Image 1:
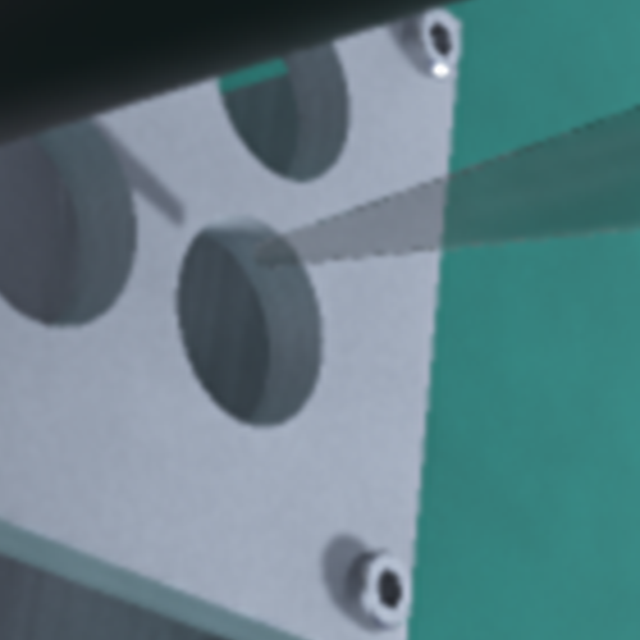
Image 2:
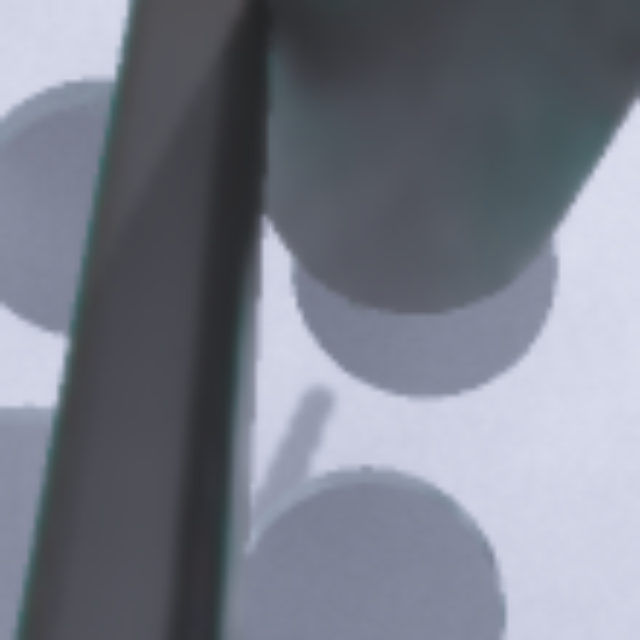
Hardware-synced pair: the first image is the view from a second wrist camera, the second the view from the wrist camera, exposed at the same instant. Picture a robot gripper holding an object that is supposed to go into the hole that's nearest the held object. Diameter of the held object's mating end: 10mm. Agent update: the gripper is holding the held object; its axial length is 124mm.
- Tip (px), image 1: (261, 255)
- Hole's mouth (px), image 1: (252, 320)
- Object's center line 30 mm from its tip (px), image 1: (565, 186)
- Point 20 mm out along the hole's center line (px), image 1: (458, 267)
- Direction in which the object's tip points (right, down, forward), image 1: [-0.85, 0.20, 0.49]
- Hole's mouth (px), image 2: (424, 264)
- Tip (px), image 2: (362, 295)
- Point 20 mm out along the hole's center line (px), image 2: (427, 183)
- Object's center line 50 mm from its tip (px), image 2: (419, 137)
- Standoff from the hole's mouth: 3.4 mm
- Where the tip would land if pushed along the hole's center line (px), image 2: (362, 308)
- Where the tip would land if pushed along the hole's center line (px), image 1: (228, 264)
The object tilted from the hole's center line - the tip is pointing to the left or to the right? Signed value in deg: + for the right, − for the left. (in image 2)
-4
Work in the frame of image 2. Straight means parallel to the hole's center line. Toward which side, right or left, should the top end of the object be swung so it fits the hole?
left
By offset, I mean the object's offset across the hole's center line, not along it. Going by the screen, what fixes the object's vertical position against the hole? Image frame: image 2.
Bring it higher
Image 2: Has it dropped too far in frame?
Yes
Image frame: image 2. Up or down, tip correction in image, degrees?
Down 4°
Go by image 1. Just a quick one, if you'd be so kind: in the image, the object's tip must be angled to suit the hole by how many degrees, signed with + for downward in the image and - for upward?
+2°
